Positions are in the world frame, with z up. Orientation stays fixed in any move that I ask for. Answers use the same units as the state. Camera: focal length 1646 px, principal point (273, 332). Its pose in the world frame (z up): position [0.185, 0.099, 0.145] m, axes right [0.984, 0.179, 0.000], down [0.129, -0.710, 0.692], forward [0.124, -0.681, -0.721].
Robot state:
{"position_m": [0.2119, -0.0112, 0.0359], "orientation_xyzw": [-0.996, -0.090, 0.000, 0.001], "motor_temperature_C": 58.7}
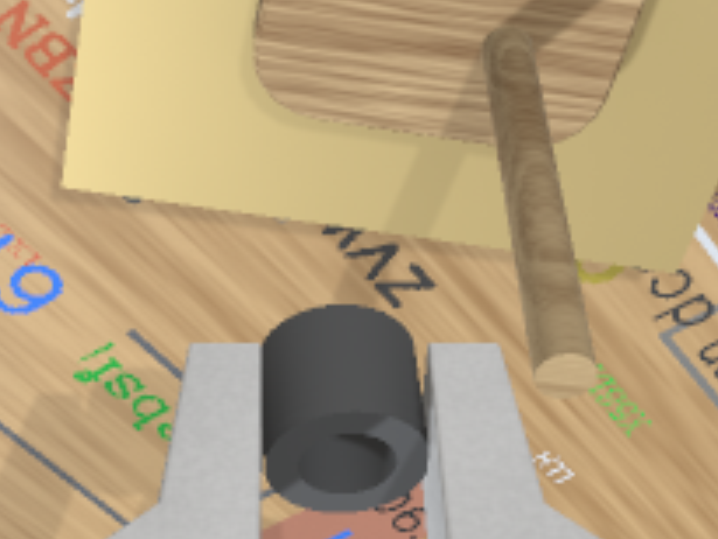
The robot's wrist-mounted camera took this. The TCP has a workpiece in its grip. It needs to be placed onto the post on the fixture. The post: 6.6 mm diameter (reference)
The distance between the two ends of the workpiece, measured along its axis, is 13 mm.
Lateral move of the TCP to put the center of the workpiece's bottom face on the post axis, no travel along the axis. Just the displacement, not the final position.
[0.0250, -0.0035, 0.0000]
